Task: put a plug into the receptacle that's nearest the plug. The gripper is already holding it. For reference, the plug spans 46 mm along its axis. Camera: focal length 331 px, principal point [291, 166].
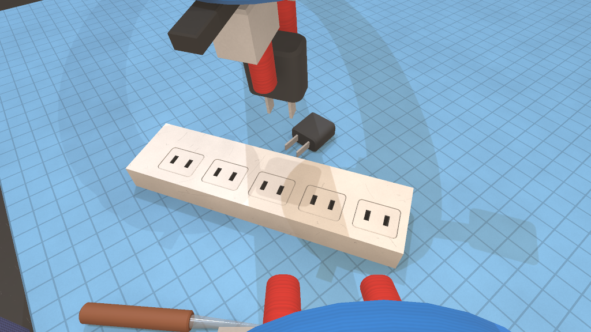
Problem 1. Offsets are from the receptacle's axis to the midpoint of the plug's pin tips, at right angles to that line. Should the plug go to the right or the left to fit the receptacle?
It should go to the left.
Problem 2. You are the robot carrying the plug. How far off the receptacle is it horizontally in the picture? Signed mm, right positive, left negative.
+9.1 mm
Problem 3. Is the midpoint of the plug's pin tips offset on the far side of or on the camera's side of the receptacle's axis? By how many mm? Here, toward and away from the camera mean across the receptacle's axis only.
4.1 mm to the camera's side
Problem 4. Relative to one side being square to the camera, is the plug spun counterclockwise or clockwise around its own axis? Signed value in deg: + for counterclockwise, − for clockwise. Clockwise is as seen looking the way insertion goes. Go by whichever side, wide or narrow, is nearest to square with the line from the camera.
-26
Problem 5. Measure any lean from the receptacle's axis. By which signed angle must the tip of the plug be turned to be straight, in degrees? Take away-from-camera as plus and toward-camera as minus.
-7°
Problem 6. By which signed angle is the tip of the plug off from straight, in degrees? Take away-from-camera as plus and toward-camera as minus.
+7°
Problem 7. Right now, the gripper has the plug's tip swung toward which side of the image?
Right
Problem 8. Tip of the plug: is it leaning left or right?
Right.
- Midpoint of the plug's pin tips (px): [281, 112]
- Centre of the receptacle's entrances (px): [272, 187]
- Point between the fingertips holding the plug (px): [277, 67]
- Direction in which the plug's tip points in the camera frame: [0.07, 0.55, 0.83]
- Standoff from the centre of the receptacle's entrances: 72.8 mm
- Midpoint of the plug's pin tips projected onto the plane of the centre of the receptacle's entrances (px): [285, 191]
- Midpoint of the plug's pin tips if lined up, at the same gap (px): [264, 108]
